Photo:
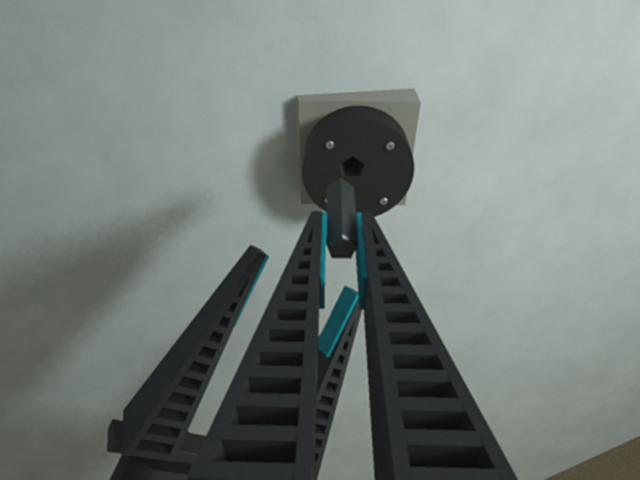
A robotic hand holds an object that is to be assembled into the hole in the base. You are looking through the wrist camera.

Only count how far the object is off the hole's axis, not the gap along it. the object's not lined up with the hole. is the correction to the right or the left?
to the right
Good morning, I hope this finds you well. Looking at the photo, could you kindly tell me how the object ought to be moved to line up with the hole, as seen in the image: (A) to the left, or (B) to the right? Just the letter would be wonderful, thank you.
B
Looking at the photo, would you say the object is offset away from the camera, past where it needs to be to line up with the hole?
No
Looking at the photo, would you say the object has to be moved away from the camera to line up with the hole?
Yes
